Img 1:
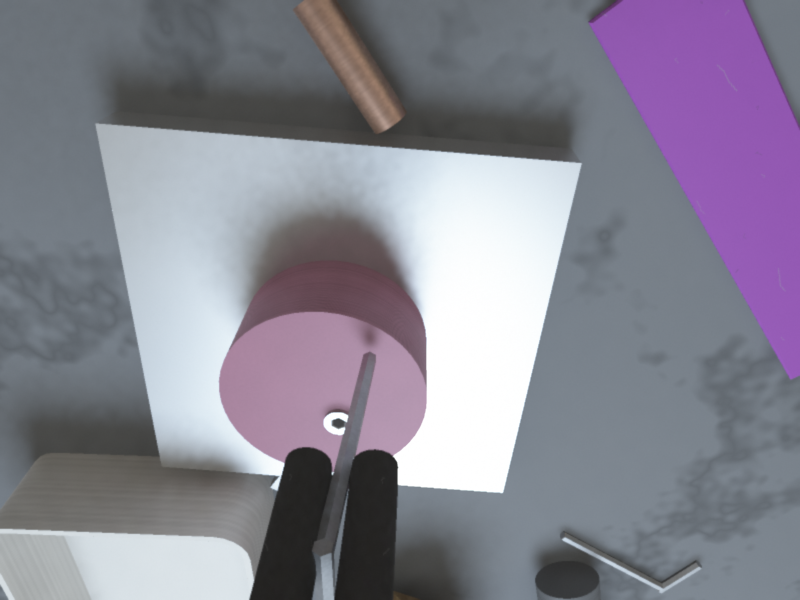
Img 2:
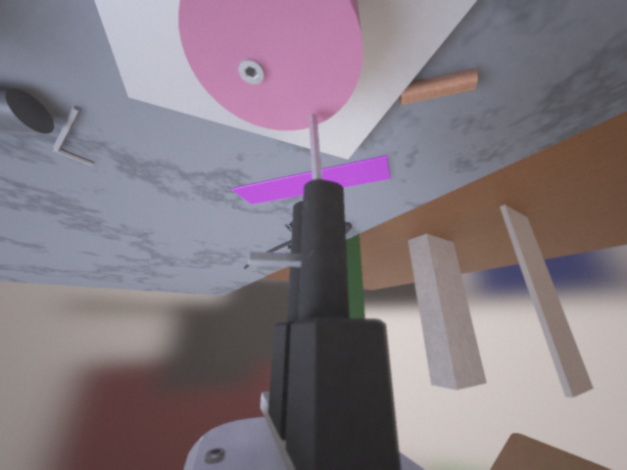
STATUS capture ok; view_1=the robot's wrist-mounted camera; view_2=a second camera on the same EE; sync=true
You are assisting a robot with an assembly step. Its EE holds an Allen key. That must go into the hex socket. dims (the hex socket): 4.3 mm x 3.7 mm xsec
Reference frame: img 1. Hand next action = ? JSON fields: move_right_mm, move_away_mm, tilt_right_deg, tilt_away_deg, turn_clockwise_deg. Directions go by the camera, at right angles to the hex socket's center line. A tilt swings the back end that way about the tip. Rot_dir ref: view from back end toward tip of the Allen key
{"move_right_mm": -6.1, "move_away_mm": 27.5, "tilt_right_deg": 4, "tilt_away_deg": 2, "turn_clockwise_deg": 3}
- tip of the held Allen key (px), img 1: (369, 357)
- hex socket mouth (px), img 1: (338, 423)
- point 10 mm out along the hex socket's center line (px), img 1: (334, 448)
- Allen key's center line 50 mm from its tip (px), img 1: (336, 497)
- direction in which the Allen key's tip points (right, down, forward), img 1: [0.09, -0.48, 0.87]
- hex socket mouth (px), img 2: (251, 73)
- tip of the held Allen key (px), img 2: (312, 116)
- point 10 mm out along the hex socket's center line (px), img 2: (247, 92)
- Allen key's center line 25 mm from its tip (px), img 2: (316, 163)
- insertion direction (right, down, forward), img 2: [0.00, -0.91, 0.41]
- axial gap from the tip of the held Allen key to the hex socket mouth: 1.5 mm
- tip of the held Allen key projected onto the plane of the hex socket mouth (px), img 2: (313, 114)
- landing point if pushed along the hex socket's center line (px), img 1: (370, 353)
